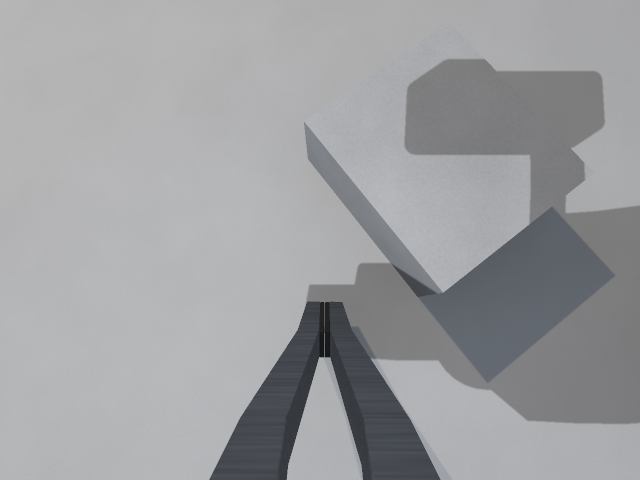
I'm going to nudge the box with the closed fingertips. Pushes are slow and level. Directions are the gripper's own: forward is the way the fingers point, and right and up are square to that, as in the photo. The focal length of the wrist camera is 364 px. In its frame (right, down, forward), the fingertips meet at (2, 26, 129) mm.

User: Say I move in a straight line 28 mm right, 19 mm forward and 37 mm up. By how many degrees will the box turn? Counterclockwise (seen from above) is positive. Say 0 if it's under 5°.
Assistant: 0

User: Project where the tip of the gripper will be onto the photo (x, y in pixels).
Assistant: (400, 200)
